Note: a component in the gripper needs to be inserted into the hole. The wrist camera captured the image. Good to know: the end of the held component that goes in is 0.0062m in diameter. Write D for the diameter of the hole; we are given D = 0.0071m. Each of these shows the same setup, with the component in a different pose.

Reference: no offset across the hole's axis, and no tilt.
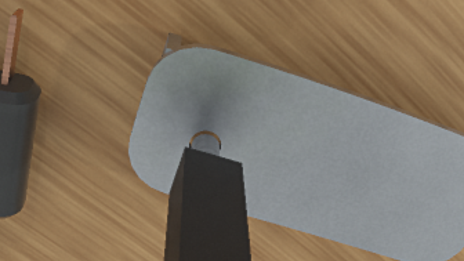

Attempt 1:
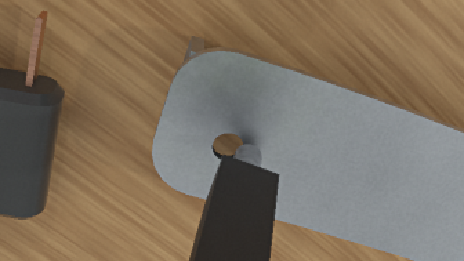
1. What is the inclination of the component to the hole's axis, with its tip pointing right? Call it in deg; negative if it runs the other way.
8
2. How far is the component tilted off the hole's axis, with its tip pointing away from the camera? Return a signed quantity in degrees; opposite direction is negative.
2
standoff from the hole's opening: 3.0 mm

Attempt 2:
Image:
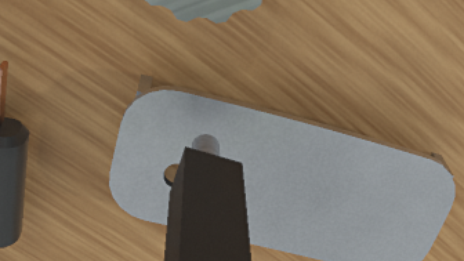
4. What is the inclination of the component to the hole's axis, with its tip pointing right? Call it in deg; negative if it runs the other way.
0
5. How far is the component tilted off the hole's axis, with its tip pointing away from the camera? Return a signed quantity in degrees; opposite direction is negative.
0
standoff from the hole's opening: 11.8 mm

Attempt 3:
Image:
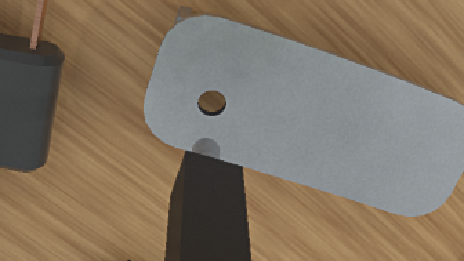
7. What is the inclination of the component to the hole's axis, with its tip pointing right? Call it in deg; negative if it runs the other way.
0
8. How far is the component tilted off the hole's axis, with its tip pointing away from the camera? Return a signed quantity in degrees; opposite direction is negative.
0
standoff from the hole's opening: 23.2 mm

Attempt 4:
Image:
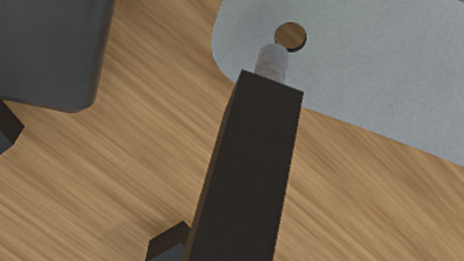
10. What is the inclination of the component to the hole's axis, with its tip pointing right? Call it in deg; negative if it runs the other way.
12
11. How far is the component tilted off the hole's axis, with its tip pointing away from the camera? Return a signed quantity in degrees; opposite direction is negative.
-16
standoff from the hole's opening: 11.9 mm

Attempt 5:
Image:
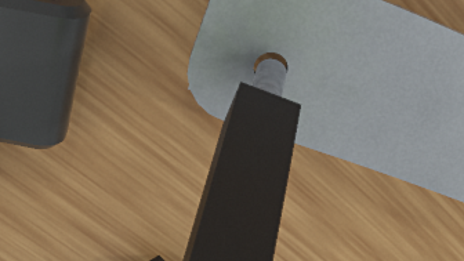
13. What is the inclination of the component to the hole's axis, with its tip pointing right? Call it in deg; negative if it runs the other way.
15
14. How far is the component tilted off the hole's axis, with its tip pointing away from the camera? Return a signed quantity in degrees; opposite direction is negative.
-12
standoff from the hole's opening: 1.6 mm

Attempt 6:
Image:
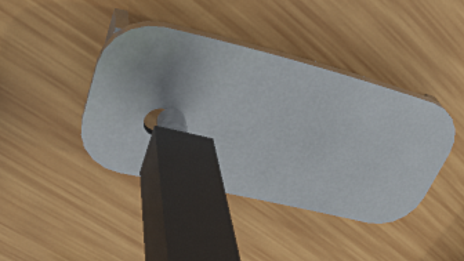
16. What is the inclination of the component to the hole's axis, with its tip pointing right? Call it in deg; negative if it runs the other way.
1
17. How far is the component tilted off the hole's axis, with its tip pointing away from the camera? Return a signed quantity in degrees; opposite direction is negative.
1
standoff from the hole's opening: 0.2 mm

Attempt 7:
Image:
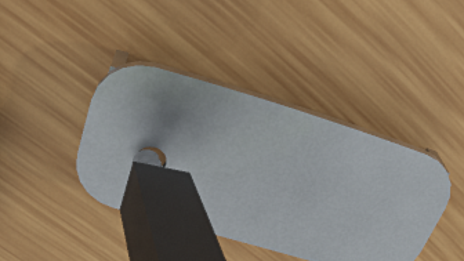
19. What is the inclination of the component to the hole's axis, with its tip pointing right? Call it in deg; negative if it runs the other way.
-10
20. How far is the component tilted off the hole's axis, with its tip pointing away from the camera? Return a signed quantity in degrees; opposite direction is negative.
5
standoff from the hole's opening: 2.0 mm
